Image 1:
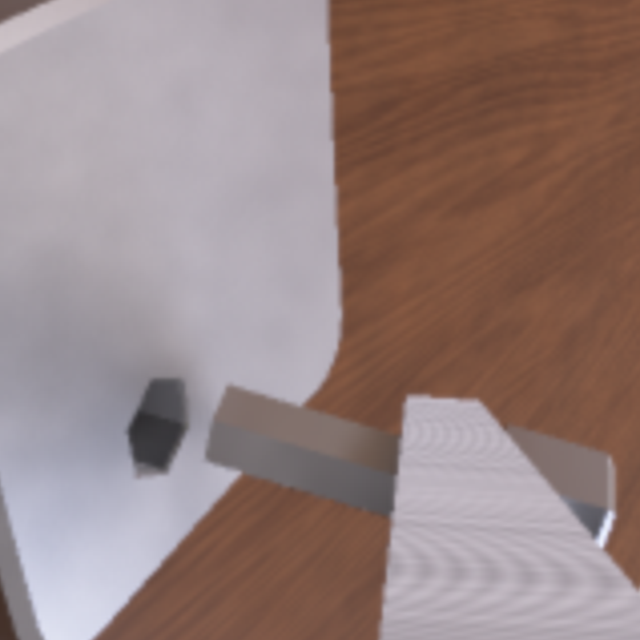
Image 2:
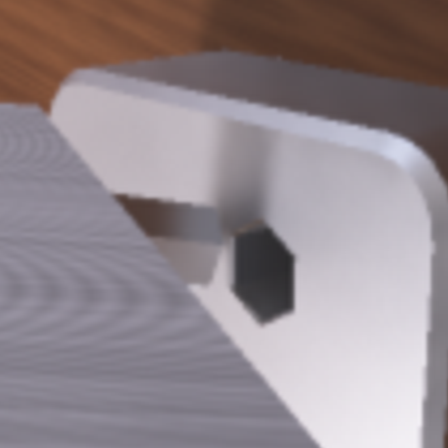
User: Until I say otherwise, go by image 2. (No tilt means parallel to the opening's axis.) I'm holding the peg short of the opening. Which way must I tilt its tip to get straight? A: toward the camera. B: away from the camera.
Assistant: B
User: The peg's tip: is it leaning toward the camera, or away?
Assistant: toward
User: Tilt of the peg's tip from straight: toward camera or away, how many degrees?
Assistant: Toward, 7°
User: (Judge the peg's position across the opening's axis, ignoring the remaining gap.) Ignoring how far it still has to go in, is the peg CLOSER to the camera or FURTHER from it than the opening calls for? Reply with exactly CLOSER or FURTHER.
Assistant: FURTHER
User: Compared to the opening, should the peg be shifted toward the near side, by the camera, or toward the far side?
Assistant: Toward the near side, 5 mm.
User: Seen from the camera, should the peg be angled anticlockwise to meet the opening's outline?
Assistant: Yes
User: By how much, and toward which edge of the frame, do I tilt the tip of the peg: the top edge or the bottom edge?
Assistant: 18° toward the top edge
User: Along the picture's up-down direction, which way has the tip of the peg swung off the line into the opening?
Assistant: Downward
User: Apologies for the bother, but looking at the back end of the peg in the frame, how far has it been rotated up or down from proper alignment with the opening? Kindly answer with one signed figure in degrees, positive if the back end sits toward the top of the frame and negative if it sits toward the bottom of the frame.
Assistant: +18°
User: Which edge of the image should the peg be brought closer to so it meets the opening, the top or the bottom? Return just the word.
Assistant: bottom
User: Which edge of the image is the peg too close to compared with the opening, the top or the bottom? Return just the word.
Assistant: top
